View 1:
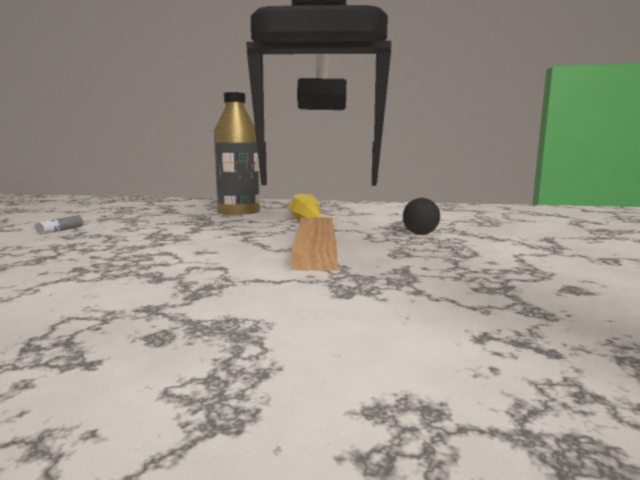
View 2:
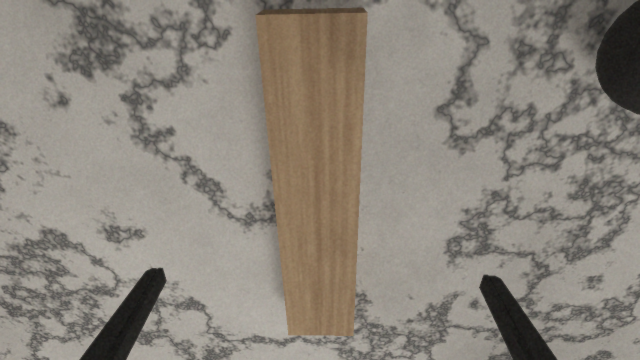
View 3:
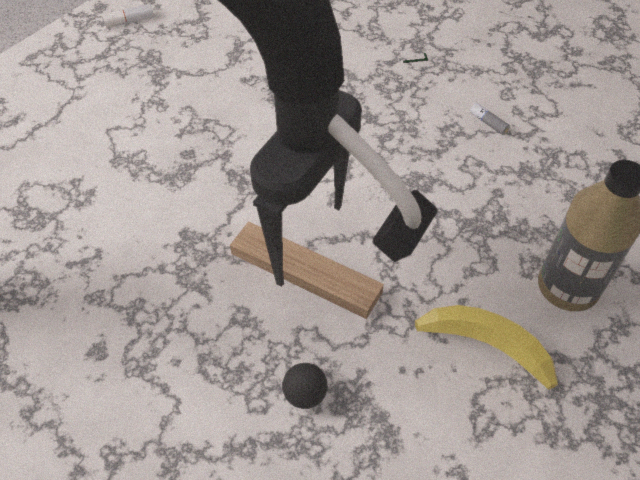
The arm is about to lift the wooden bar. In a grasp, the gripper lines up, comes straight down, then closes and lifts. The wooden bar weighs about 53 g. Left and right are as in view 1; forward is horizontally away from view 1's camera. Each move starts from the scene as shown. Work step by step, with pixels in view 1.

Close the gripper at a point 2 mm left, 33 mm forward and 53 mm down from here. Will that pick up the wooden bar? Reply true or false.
Open fingertips: [269, 234] and [364, 234]
Their height above the table: 5 mm
Way in: clear.
The fingers overlap it by 12 mm from their tips.
Width at the pads: 34 mm
Once gripped, the pads press on it head-on.
Weight: about 53 g
Center of mass: [315, 239], 41 mm horizontally from the middle of where it's gripped
The pads can hold that.
Answer: true

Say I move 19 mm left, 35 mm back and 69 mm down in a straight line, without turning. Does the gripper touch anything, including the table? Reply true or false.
Path of the gripper's tip: [318, 185] to [297, 266]
Height above the table: 58 mm to -11 mm
After 67 mm, a finger hits the table at [356, 253].
Answer: true

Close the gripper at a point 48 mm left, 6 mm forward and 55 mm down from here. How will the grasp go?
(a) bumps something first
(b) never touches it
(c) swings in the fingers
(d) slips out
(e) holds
Open fingertips: [219, 241] and [319, 242]
Their height above the table: 3 mm
Way in: a finger hits the wooden bar at [320, 228].
Answer: a

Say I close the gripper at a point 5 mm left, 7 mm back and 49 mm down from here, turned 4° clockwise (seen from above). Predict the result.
Open fingertips: [262, 237] and [365, 239]
Their height above the table: 9 mm
Way in: clear.
The fingers overlap it by 7 mm from their tips.
Width at the pads: 34 mm
Once gripped, the pads press on it about 5° from head-on.
Weight: about 53 g
Center of mass: [315, 239], 1 mm horizontally from the middle of where it's gripped
The pads can hold that.
Answer: It's held firmly, and lifts cleanly.

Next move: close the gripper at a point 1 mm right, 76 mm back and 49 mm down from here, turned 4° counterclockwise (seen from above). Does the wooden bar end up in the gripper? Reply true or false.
Open fingertips: [257, 257] and [382, 256]
Their height above the table: 8 mm
Way in: clear.
The fingers overlap it by 8 mm from their tips.
Width at the pads: 34 mm
Once gripped, the pads press on it head-on.
Weight: about 53 g
Center of mass: [315, 239], 68 mm horizontally from the middle of where it's gripped
The pads can hold that.
Answer: true
